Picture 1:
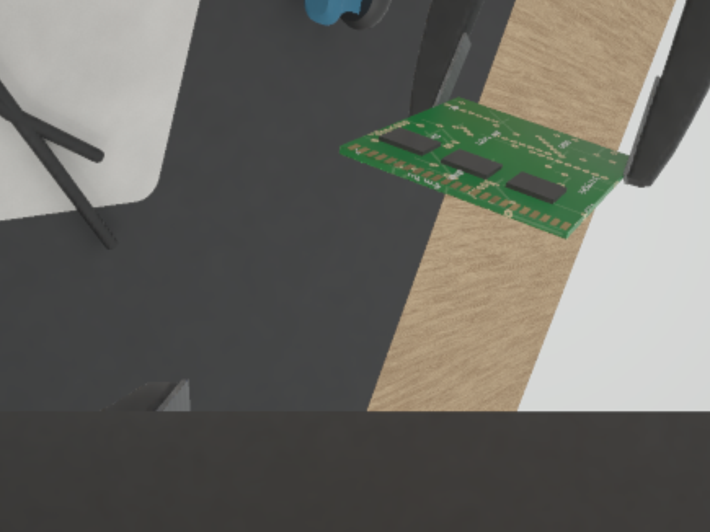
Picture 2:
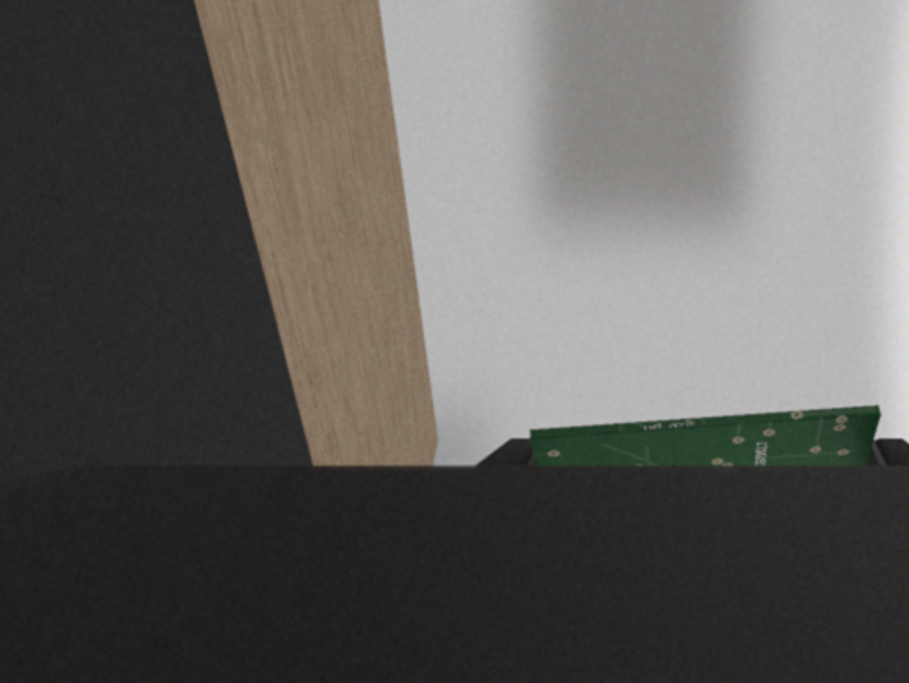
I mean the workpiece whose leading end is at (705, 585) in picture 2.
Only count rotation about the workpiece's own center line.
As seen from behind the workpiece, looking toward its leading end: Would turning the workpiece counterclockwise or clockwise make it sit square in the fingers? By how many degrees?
Clockwise, 5 deg
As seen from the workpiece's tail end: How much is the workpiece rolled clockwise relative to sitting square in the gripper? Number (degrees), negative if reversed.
-5
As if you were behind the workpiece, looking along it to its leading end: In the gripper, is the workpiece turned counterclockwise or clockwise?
Counterclockwise
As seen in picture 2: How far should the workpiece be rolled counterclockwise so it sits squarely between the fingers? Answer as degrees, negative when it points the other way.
-5
